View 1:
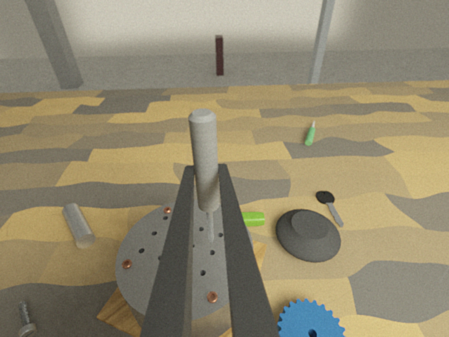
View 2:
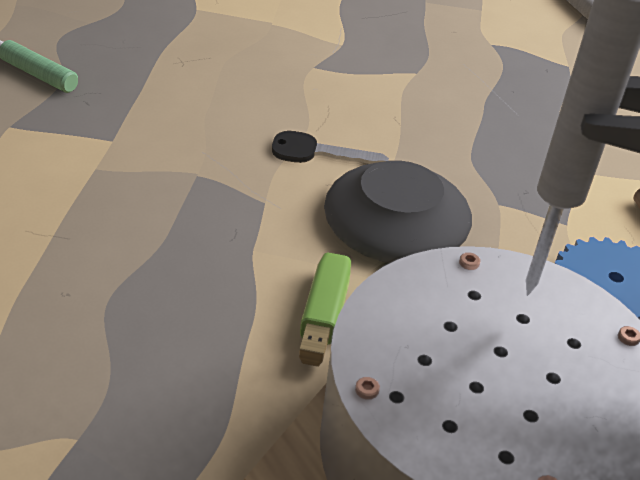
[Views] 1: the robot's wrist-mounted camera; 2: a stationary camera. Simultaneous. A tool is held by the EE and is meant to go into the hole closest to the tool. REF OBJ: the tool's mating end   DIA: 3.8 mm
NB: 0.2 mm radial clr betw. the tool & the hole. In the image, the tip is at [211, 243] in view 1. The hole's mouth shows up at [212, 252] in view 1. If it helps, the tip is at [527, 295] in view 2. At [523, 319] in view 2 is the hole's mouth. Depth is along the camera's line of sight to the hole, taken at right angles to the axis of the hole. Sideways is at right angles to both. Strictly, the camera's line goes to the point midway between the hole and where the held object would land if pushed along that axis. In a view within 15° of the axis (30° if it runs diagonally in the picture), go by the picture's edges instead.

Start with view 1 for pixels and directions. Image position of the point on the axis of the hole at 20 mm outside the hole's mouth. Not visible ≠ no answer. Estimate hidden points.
[210, 234]

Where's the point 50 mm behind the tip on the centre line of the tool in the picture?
[207, 188]

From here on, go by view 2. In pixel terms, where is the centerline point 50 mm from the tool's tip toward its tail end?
[574, 154]

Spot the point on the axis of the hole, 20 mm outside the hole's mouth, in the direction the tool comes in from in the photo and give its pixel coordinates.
[539, 269]

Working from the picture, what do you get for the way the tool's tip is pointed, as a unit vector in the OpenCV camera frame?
[-0.08, 0.75, 0.66]

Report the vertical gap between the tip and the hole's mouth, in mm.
9.6 mm

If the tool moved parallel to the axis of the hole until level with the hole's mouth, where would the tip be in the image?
[519, 318]

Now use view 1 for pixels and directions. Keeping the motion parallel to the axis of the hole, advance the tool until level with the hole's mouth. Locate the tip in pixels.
[212, 251]

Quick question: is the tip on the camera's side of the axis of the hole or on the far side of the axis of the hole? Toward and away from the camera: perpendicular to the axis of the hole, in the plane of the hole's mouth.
far side

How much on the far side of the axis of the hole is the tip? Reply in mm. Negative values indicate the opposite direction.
0.9

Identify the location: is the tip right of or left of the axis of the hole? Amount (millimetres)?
right, 0.1 mm
